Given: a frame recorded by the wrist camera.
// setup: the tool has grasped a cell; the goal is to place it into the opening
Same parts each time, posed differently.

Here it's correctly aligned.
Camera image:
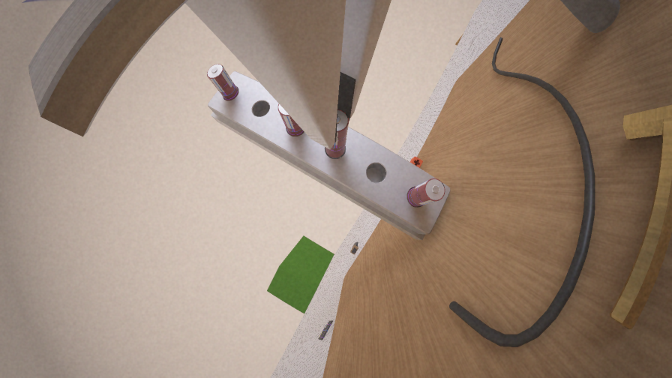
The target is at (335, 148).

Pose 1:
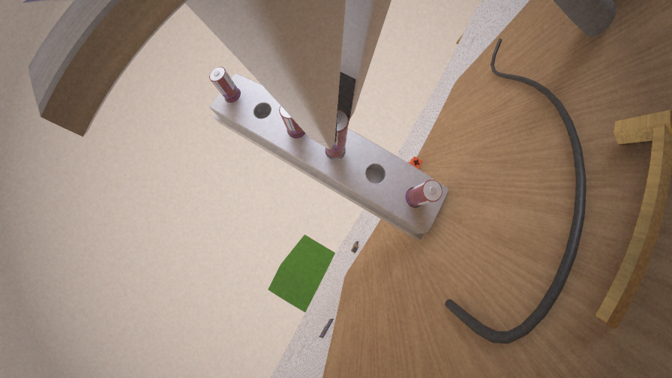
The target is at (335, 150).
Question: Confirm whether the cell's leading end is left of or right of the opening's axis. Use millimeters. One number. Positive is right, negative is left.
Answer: -0.2
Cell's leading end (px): (335, 148)
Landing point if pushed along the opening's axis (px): (335, 150)

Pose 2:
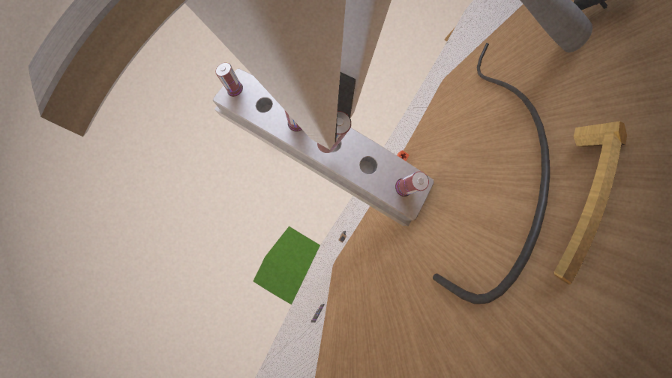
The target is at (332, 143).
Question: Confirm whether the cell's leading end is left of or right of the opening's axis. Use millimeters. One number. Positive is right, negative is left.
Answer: -4.4
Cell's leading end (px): (326, 144)
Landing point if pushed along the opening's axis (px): (325, 151)

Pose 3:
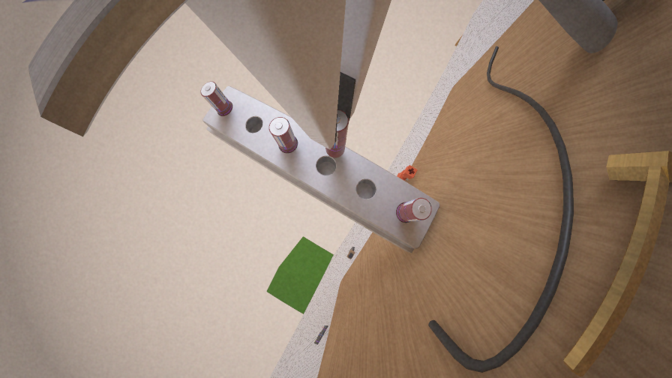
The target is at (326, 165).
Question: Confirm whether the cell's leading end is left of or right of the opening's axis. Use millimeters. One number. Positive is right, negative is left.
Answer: 7.2
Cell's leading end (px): (335, 148)
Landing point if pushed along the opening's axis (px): (335, 151)

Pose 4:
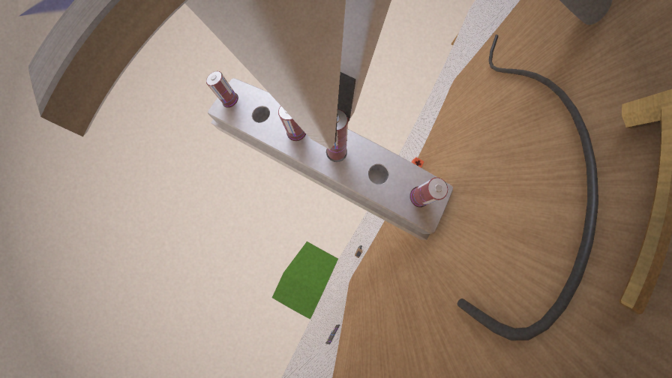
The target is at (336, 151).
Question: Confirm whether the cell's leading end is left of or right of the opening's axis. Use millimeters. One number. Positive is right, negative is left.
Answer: 0.0
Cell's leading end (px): (336, 151)
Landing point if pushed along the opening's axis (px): (336, 151)

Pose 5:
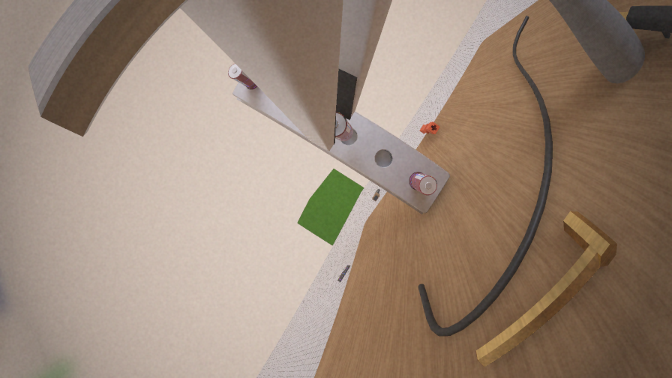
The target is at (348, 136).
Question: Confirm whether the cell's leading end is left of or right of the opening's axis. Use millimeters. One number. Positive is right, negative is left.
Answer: -1.9
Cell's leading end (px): (343, 131)
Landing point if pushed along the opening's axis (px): (346, 134)

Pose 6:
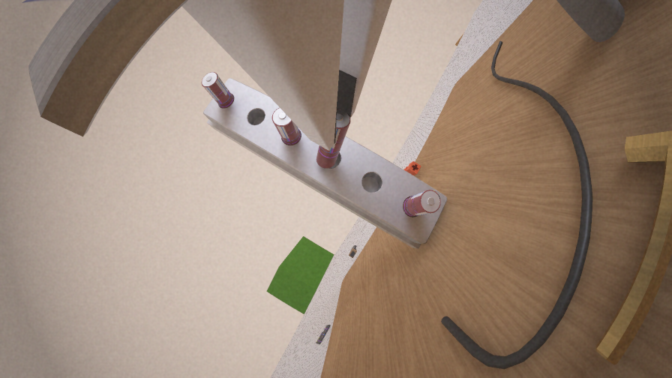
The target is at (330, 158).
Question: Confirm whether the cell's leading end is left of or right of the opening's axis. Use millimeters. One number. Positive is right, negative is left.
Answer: -3.6
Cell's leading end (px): (325, 160)
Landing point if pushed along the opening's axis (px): (325, 160)

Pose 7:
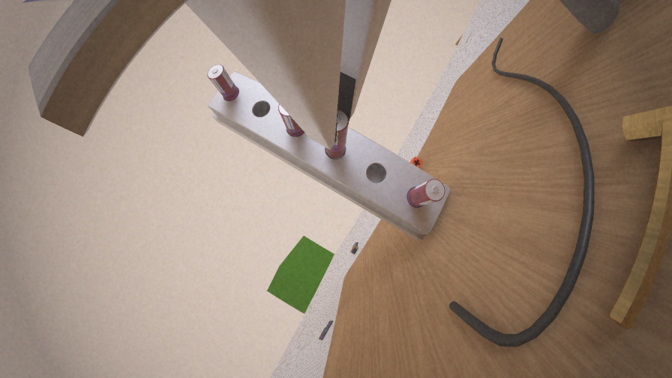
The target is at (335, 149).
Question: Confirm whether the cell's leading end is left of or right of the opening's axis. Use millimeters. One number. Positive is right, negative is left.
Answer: -0.1
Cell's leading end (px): (335, 148)
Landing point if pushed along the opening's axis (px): (335, 149)
